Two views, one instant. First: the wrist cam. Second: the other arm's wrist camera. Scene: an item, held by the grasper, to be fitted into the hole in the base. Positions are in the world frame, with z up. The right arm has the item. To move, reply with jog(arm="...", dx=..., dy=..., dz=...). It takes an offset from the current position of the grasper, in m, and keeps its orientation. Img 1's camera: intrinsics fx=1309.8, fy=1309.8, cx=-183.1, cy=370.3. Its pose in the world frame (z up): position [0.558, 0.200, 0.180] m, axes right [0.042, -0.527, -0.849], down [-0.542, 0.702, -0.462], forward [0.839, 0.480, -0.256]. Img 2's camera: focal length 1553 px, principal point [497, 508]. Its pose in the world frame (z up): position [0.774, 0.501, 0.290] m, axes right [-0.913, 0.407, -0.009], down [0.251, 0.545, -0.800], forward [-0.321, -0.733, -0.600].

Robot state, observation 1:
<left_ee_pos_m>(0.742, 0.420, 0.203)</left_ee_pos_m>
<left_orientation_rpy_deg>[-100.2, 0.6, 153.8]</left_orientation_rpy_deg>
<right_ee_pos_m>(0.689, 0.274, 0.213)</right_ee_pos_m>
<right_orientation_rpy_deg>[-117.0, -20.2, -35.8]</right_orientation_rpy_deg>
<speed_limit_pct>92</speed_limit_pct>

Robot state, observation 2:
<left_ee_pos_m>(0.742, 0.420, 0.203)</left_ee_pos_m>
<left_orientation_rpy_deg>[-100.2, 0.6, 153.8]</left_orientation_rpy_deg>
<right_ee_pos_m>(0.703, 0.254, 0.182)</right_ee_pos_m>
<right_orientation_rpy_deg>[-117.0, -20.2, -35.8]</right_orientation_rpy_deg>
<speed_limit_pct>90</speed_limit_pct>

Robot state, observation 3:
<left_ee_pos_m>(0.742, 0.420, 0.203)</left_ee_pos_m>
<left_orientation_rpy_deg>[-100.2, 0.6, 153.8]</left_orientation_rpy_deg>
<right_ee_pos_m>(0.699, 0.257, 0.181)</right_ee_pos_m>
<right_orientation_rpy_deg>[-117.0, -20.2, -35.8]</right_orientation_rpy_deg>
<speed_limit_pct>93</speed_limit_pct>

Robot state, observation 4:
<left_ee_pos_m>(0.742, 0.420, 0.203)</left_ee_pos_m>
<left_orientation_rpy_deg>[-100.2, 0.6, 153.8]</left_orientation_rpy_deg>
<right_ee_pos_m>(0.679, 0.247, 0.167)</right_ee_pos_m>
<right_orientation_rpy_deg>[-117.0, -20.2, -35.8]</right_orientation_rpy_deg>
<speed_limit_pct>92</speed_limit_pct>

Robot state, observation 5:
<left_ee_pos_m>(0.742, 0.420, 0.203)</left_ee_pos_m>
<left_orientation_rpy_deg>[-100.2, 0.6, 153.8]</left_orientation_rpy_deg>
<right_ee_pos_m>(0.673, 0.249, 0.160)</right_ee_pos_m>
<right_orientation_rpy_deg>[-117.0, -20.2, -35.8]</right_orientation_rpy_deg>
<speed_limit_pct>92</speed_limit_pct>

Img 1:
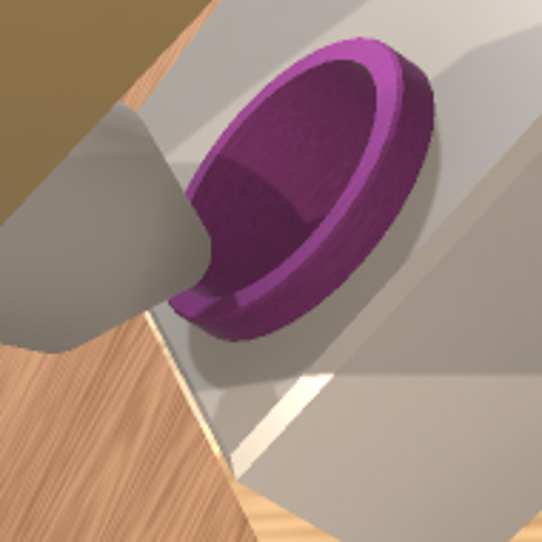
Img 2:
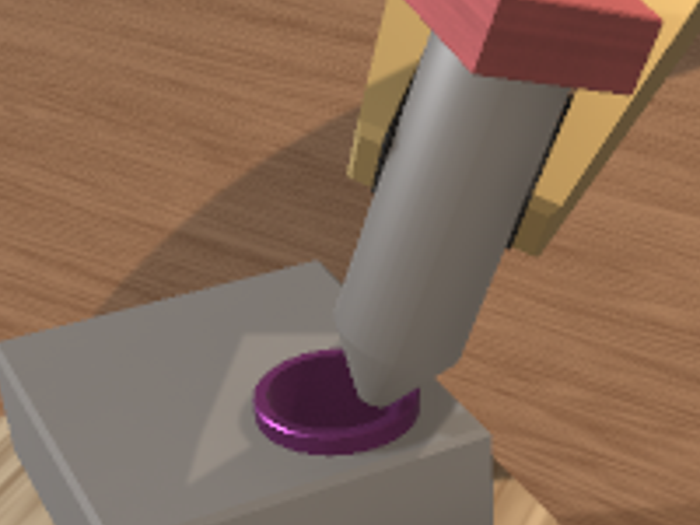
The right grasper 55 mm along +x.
jog(arm="right", dx=0.055, dy=0.000, dz=0.000)
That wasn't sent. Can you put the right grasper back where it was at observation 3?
jog(arm="right", dx=0.026, dy=0.008, dz=0.021)
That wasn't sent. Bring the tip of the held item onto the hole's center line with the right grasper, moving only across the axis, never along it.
jog(arm="right", dx=0.005, dy=-0.011, dz=0.000)
